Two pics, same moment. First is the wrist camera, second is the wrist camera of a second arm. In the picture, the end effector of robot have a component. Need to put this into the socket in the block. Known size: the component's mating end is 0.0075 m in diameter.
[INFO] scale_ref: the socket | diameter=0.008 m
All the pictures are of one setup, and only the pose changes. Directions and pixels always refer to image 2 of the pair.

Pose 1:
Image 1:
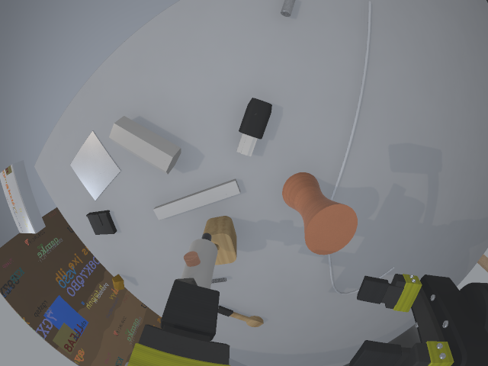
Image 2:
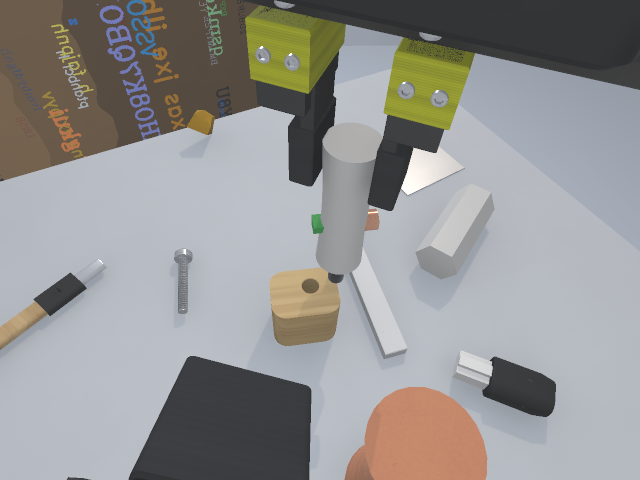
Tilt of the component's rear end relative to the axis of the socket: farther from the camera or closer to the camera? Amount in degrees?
0°
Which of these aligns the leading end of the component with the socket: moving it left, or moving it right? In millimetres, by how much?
11.4 mm left

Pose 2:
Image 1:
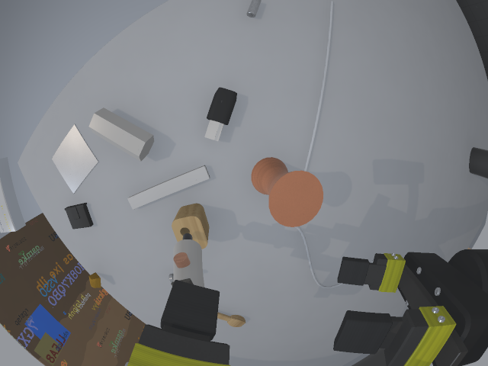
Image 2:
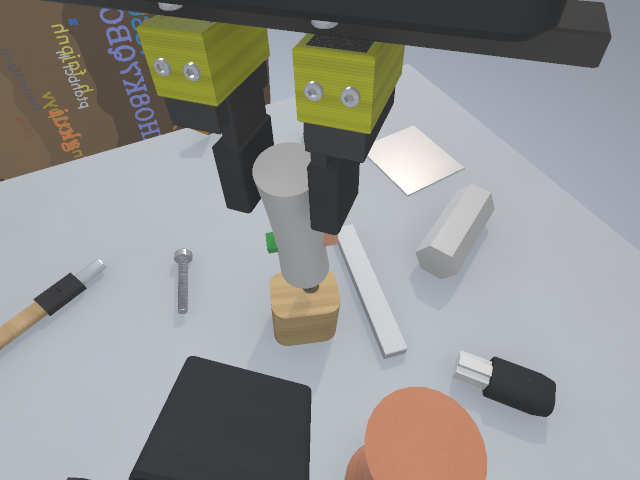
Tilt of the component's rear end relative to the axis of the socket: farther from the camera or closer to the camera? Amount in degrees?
8° closer
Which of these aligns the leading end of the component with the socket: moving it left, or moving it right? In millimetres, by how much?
1.1 mm right

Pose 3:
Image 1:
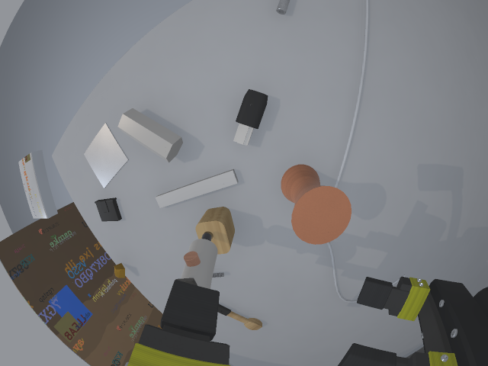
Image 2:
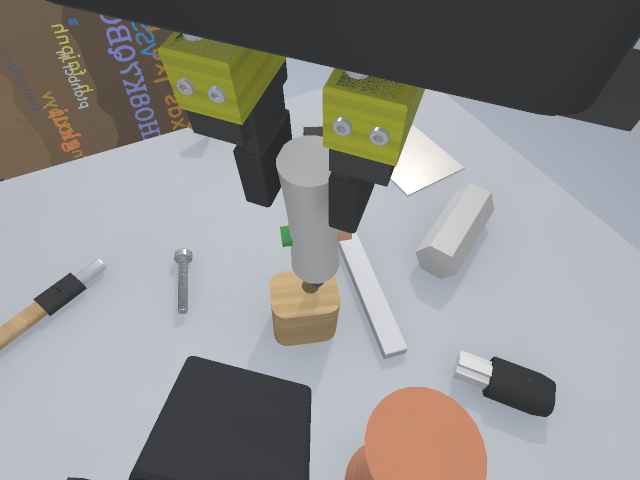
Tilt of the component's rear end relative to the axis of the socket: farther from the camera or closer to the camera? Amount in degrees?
6° closer
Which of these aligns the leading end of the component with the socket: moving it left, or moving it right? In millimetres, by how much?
2.6 mm left

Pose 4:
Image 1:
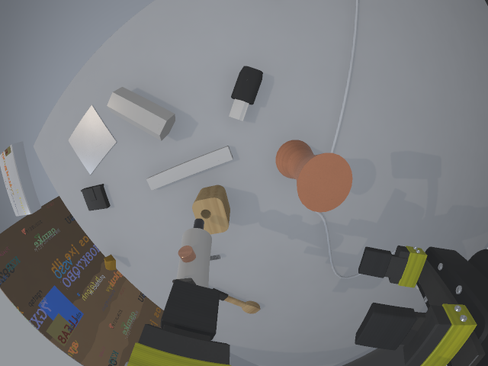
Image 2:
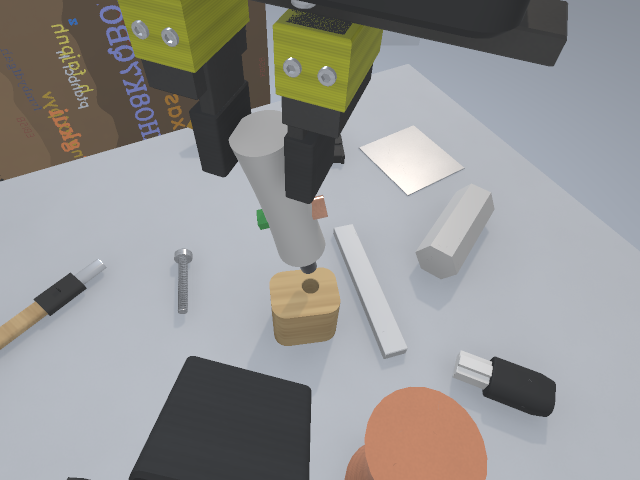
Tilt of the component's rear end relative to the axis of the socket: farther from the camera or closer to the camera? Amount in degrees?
4° closer
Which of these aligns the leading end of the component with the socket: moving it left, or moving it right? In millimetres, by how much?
1.1 mm right

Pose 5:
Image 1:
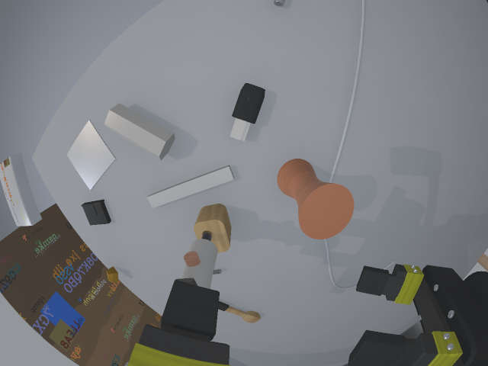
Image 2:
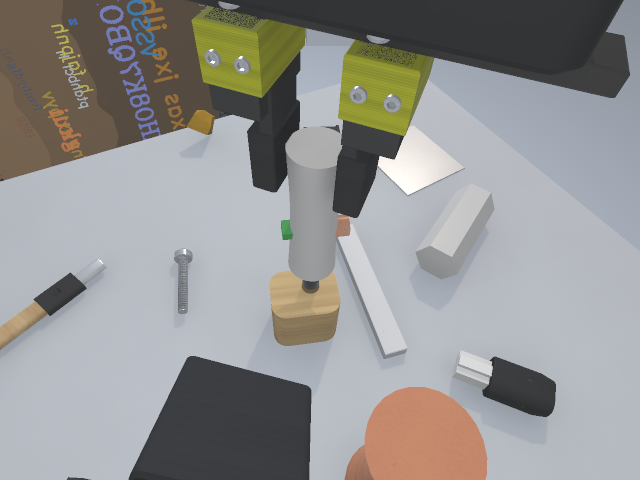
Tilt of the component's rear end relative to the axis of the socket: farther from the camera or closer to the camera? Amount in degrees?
0°
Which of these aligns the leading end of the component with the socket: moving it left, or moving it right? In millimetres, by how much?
0.0 mm

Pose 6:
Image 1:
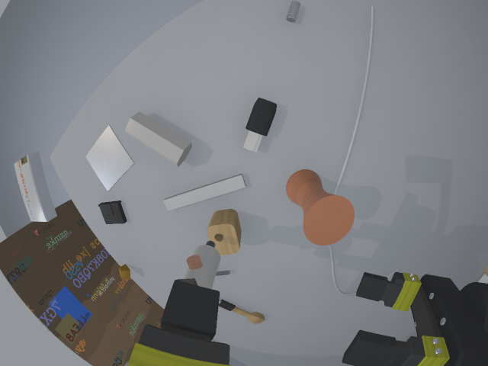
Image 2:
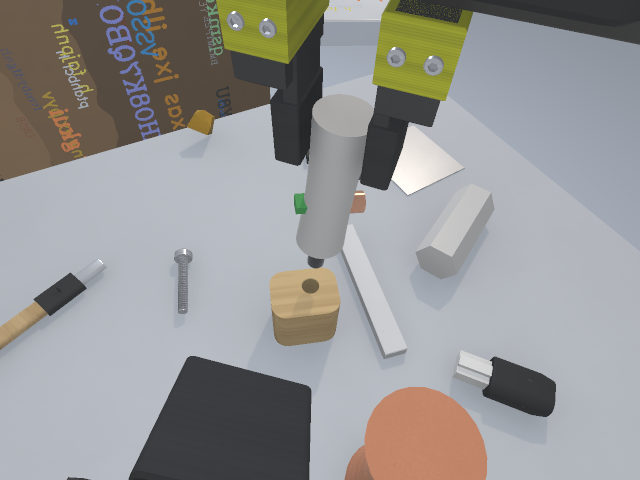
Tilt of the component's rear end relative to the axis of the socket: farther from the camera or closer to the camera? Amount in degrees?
1° closer
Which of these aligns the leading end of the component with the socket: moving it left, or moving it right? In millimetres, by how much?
1.6 mm left
